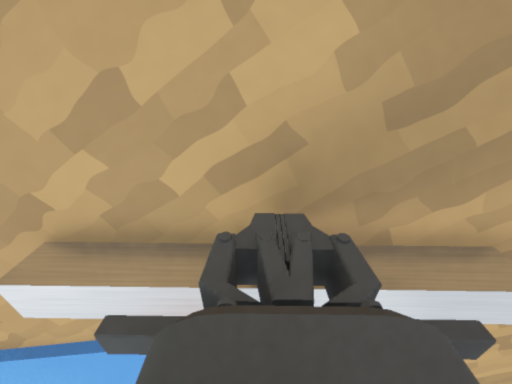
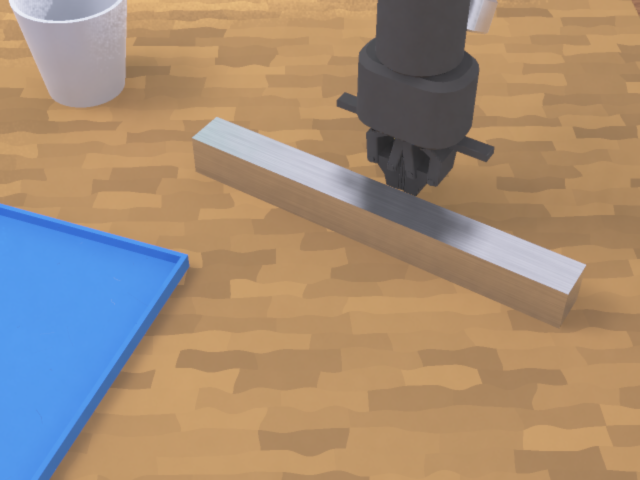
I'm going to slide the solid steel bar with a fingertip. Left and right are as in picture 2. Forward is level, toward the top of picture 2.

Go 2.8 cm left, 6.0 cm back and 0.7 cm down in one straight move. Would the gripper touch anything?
Yes
